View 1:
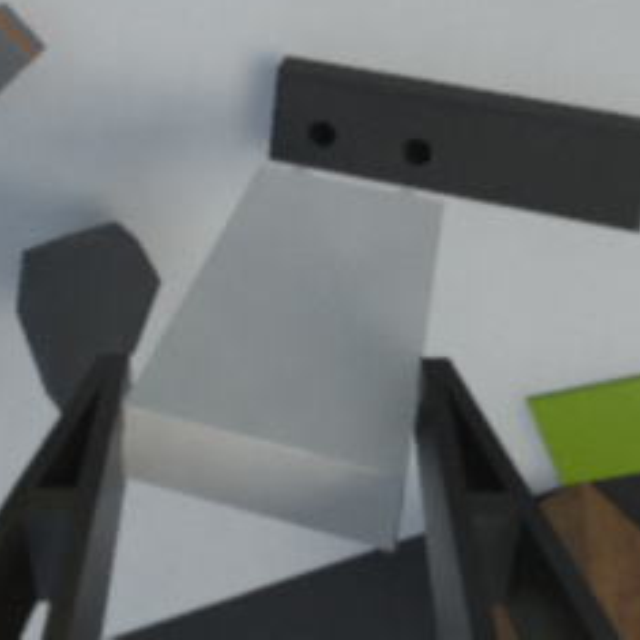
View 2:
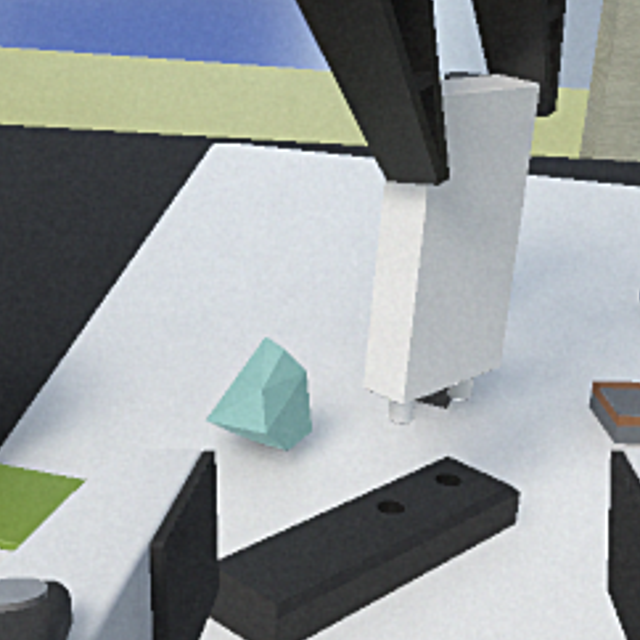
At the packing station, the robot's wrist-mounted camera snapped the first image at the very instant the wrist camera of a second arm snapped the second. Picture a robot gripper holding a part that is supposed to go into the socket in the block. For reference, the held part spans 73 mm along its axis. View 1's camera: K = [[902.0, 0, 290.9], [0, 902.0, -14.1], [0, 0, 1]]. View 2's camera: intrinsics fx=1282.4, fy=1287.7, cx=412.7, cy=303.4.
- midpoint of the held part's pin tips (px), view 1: (353,189)
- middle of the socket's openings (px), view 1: (369,142)
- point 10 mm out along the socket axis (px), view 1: (362,163)
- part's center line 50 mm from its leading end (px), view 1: (297,356)
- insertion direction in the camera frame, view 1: [0.23, -0.27, 0.94]
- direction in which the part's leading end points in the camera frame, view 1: [0.23, -0.27, 0.94]
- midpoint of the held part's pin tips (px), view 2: (430,408)
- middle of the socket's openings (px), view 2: (420,493)
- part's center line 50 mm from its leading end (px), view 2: (457,190)
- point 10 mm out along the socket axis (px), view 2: (425,453)
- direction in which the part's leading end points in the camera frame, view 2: [-0.11, 0.94, 0.33]
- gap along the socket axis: 21.3 mm
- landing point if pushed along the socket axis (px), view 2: (419,493)
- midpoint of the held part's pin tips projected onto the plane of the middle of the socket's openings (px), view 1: (369,143)

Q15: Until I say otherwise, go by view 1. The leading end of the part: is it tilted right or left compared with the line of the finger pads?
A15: right

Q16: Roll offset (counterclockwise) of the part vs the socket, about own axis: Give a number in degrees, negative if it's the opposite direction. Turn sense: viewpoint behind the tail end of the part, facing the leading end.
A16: 0.0

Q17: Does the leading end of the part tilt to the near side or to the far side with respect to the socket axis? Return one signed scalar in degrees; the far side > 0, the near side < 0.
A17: 0.0

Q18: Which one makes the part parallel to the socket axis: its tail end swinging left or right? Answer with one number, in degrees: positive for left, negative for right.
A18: 0.0

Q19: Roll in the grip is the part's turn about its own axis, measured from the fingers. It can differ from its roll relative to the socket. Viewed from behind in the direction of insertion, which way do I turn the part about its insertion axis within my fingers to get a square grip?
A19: Anticlockwise

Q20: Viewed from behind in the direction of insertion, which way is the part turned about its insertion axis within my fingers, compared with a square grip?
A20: Clockwise

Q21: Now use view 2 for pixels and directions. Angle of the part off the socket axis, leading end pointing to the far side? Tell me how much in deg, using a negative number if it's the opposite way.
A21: 0.0
